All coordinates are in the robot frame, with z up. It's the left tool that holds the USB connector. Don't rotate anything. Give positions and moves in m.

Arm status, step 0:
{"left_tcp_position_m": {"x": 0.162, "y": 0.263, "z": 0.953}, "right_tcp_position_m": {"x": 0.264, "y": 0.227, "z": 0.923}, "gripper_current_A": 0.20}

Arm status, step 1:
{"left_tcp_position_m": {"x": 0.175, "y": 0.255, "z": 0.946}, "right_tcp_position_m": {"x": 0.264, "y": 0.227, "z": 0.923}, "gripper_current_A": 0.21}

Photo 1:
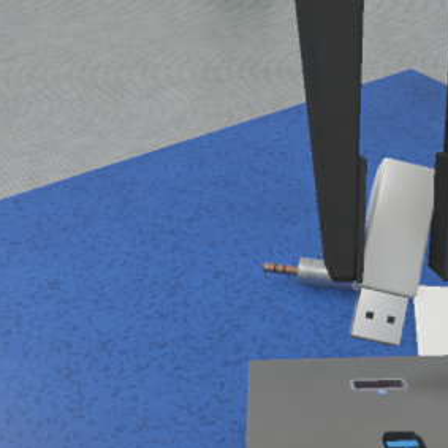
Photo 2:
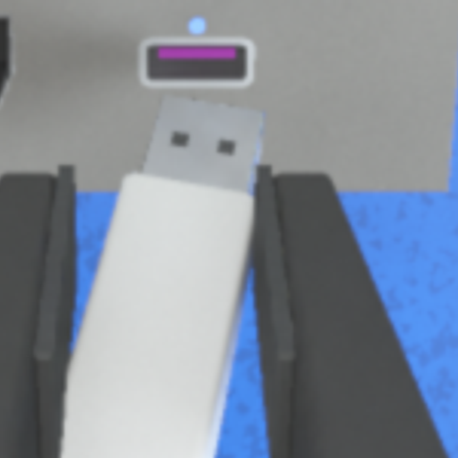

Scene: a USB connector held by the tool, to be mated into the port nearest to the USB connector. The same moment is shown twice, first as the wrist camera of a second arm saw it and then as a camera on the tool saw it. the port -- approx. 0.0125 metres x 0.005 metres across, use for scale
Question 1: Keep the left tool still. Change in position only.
{"x": 0.000, "y": 0.000, "z": 0.000}
